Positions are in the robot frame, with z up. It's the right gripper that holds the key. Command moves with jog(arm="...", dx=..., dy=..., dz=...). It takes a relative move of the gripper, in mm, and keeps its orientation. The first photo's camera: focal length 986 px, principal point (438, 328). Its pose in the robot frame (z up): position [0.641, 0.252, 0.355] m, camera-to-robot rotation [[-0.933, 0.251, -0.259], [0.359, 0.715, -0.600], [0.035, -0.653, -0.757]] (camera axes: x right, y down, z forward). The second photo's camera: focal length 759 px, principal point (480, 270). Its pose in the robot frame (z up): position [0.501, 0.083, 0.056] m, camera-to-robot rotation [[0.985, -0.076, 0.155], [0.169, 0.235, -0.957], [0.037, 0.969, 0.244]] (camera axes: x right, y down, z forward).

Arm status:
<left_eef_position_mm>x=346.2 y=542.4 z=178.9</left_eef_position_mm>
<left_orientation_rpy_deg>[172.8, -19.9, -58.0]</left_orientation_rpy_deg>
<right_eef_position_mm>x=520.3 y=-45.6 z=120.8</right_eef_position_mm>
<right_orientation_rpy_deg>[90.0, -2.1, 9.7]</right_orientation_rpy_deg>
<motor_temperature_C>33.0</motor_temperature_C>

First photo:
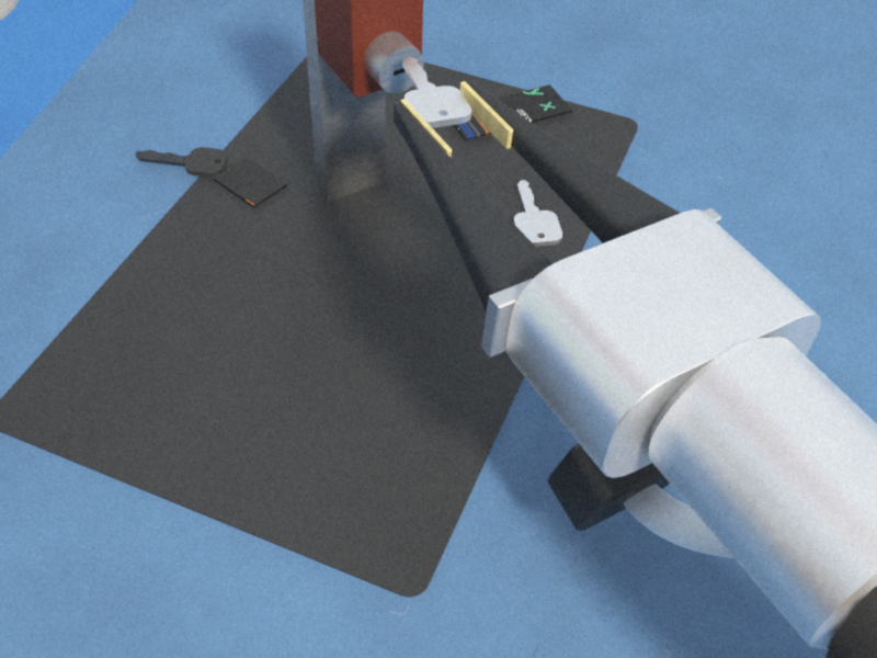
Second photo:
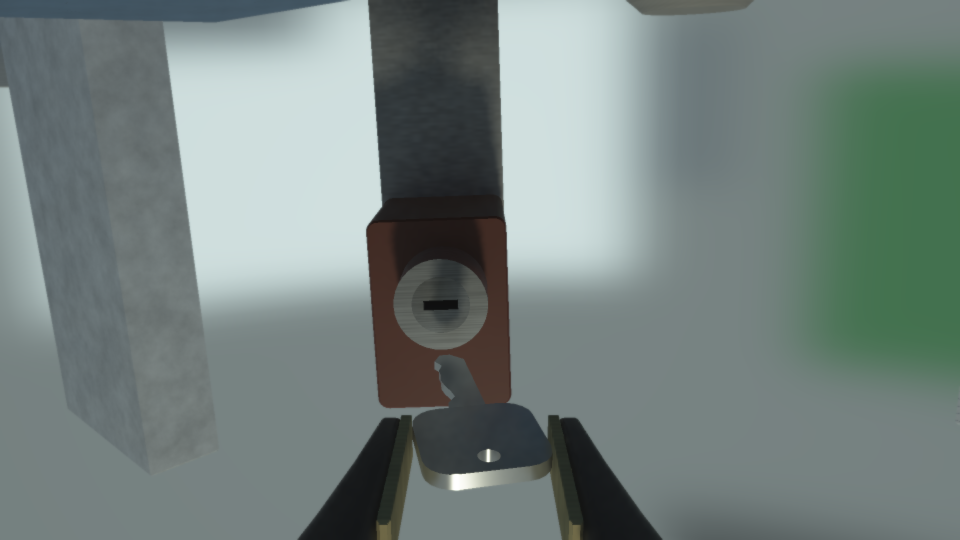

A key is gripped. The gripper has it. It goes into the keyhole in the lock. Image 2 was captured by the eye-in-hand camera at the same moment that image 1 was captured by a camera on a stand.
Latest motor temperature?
33.0 C
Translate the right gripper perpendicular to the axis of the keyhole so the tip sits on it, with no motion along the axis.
jog(arm="right", dx=-0.7, dy=-0.1, dz=-10.5)
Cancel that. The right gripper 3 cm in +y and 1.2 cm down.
jog(arm="right", dx=0.0, dy=30.0, dz=-12.0)
